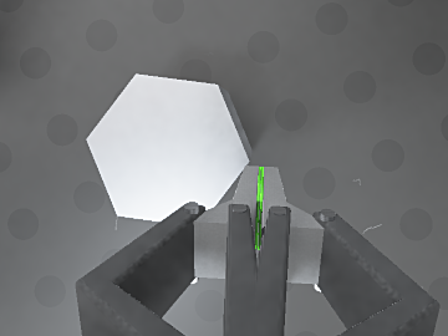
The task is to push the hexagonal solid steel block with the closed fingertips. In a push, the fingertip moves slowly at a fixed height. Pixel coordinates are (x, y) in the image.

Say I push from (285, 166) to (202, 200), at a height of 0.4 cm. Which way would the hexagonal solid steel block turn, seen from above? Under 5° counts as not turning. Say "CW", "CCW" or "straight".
CW
